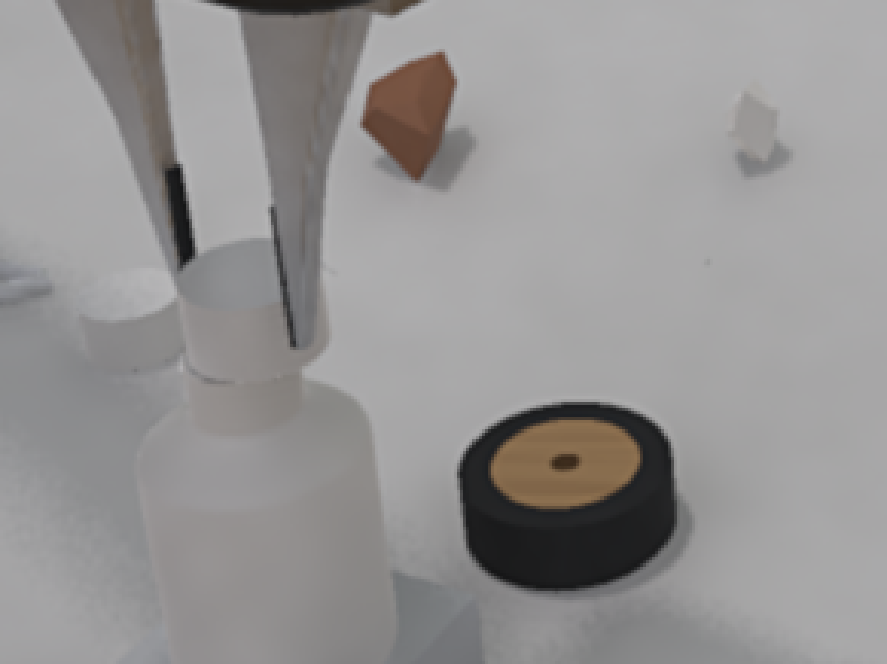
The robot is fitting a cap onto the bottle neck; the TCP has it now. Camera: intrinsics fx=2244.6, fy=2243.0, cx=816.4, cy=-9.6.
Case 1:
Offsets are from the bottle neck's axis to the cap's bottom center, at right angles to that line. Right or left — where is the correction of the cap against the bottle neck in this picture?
Left
